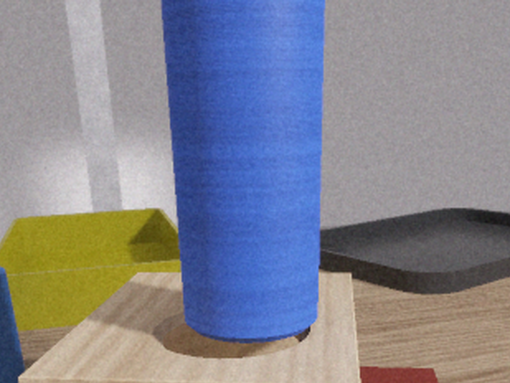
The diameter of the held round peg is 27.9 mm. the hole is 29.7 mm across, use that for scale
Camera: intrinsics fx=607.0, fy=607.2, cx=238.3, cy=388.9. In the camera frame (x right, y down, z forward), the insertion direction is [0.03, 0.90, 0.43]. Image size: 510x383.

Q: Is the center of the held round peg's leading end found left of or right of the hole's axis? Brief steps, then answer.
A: Tip at (251, 322), hole at (231, 328)
Gap along the axis ≈ 1.5 mm
Pushed straight in, it lands at (251, 328)
Its miss has a component of 20.1 px right
Scale that way ≈ 4.69 px/mm
Offset = 20.1 / 4.69 = 4.3 mm
Answer: right
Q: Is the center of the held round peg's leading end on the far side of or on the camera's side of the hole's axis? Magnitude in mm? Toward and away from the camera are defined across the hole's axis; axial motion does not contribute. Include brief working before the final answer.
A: Tip at (251, 322), hole at (231, 328)
Gap along the axis ≈ 1.5 mm
Pushed straight in, it lands at (251, 328)
Its miss has a component of 0.9 px towards the camera
Scale that way ≈ 1.58 px/mm
Offset = 0.9 / 1.58 = 0.6 mm
Answer: camera's side, 0.6 mm
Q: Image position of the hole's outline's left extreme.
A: (162, 331)
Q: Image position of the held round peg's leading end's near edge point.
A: (252, 342)
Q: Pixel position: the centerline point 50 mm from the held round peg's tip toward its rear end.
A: (244, 52)
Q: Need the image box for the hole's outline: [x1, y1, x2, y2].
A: [162, 307, 300, 354]
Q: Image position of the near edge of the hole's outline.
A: (231, 354)
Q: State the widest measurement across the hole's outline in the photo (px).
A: 139 px
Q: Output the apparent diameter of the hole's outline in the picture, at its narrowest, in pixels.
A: 47 px
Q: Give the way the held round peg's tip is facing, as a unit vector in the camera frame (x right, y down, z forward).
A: [0.03, 0.90, 0.43]
